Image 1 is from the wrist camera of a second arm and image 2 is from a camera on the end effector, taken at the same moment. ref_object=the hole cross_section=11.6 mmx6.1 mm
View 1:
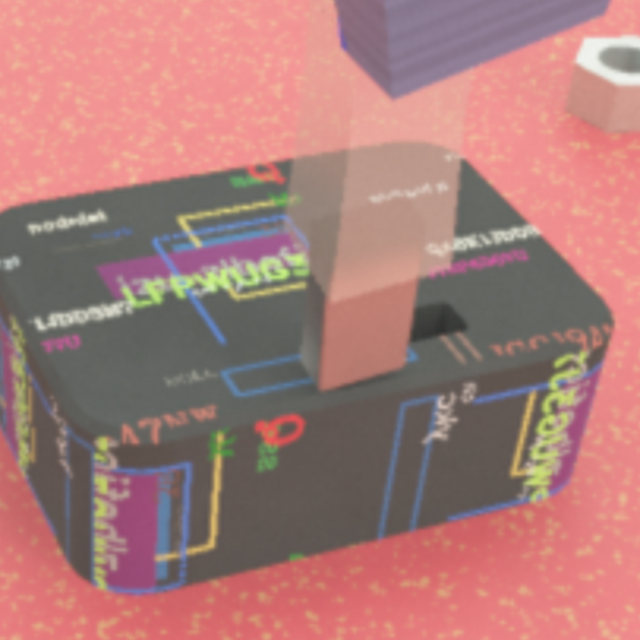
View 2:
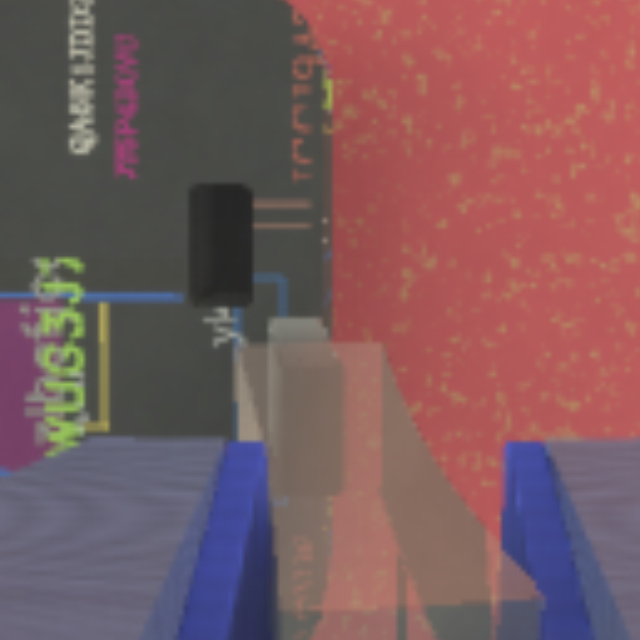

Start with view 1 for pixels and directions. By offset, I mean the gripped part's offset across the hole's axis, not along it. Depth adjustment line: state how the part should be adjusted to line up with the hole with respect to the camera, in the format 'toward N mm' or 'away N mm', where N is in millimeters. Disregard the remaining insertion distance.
away 12 mm

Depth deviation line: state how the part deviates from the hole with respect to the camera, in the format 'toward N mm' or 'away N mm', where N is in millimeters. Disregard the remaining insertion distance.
toward 12 mm

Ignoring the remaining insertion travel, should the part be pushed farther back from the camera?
Yes.

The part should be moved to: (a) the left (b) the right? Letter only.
b

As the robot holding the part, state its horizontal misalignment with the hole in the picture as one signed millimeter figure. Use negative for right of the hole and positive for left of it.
+6 mm

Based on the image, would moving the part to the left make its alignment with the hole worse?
Yes

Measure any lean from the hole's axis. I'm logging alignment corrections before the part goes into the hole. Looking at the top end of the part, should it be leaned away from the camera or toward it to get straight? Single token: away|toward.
away
